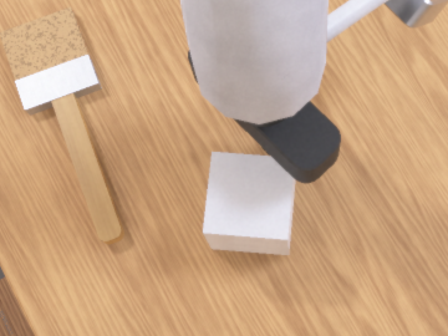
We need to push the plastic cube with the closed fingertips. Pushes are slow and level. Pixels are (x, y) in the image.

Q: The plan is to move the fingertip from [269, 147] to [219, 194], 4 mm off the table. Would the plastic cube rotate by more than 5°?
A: Yes.
